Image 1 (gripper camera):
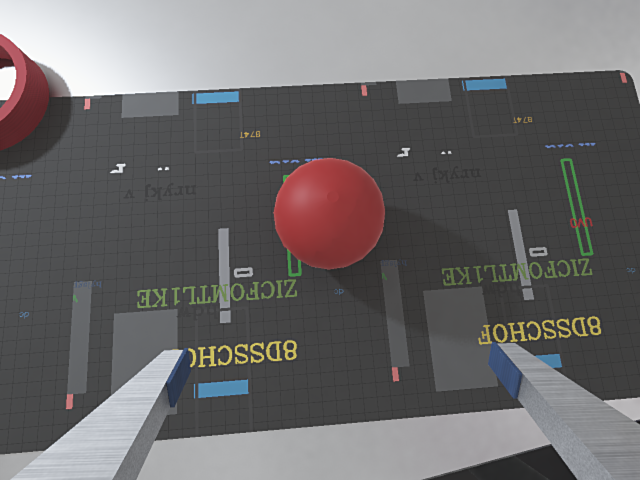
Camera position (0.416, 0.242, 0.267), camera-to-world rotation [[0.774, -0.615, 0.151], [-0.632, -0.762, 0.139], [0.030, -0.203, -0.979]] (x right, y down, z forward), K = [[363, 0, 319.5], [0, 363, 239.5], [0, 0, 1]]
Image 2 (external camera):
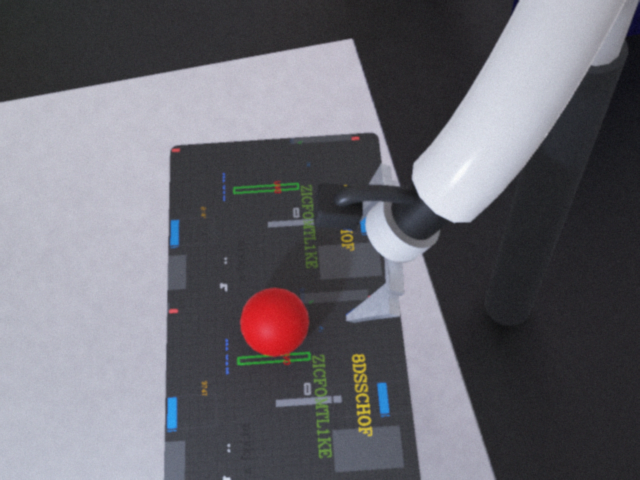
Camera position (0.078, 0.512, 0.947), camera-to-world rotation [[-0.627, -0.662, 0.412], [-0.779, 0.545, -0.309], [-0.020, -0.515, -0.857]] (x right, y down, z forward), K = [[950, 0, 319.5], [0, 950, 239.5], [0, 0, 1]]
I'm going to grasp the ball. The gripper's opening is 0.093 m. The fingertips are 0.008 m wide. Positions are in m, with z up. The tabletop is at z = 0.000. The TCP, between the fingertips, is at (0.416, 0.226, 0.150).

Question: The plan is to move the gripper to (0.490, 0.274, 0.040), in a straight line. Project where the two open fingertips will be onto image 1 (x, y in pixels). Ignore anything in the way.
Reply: (295, 203) and (436, 202)

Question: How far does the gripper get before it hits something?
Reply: About 0.117 m

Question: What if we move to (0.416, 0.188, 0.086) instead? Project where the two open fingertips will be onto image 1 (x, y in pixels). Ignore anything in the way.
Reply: (282, 408) and (479, 403)

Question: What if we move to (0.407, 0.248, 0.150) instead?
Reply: (124, 320) and (421, 315)

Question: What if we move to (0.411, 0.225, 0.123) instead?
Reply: (203, 359) and (446, 354)

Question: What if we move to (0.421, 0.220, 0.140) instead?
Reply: (222, 357) and (498, 351)
